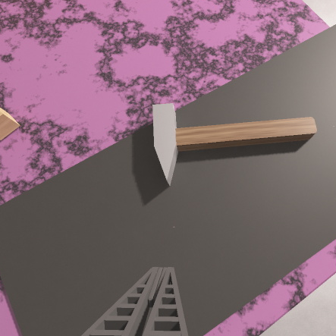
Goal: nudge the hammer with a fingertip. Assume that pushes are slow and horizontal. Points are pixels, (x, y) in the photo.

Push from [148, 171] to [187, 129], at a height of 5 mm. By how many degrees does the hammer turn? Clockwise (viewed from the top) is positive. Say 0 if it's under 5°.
-33
